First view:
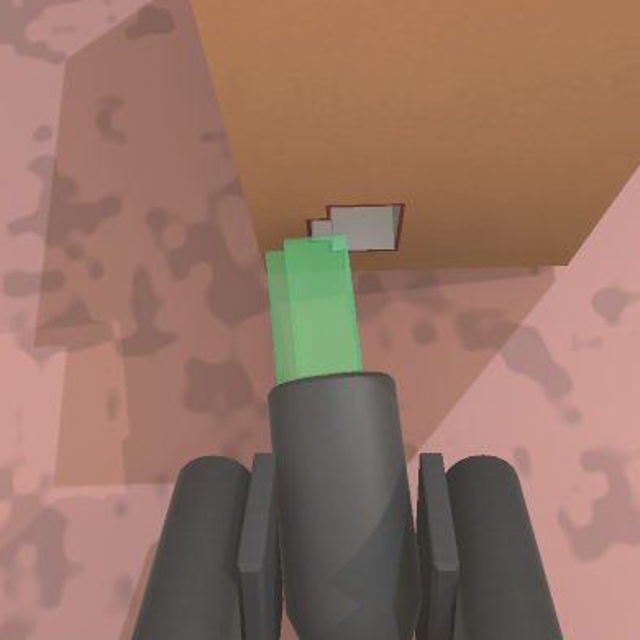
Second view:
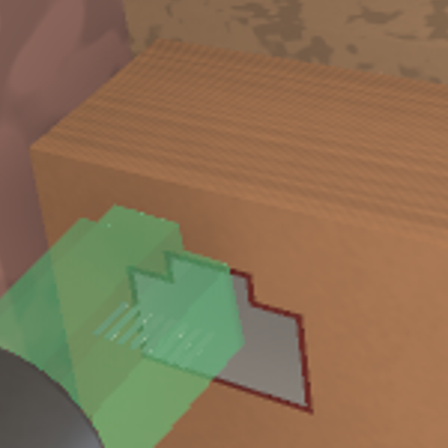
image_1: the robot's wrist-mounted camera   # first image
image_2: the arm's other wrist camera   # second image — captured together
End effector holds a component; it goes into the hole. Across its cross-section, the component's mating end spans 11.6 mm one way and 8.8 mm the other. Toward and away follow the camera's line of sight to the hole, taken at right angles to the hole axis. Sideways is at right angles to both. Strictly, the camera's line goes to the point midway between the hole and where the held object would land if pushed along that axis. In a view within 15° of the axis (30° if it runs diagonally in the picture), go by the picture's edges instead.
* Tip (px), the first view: [316, 252]
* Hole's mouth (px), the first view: [364, 229]
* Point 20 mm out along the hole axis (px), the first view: [371, 410]
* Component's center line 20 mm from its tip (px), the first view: [336, 431]
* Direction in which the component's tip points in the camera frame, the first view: [-0.12, -0.95, 0.30]
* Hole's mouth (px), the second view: [217, 337]
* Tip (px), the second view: [163, 276]
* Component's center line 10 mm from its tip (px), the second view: [73, 371]
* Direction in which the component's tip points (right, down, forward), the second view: [0.67, -0.54, 0.51]
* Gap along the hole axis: 1.6 mm
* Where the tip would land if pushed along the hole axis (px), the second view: [175, 263]
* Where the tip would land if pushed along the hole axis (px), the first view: [316, 239]
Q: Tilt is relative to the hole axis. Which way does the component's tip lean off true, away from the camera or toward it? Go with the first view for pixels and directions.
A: Toward
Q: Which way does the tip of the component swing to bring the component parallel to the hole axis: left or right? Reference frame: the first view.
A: Right
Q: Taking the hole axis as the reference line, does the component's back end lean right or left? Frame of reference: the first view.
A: Right
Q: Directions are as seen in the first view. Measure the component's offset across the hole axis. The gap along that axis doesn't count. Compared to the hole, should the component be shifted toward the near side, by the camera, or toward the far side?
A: Toward the near side, 2.5 mm.
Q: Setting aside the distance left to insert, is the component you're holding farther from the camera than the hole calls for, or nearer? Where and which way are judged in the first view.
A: Farther
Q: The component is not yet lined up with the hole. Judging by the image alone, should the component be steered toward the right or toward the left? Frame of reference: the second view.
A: Toward the right
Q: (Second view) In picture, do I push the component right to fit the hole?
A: Yes
